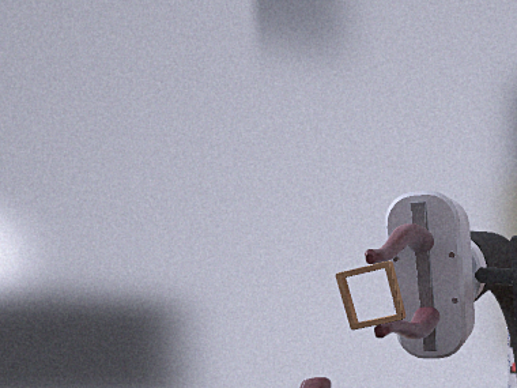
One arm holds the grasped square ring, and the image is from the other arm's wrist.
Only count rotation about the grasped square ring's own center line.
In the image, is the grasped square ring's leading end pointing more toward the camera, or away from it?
toward
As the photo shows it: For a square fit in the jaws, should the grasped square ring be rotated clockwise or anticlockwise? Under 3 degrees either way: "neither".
clockwise
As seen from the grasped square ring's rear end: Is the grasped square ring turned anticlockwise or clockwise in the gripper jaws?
clockwise
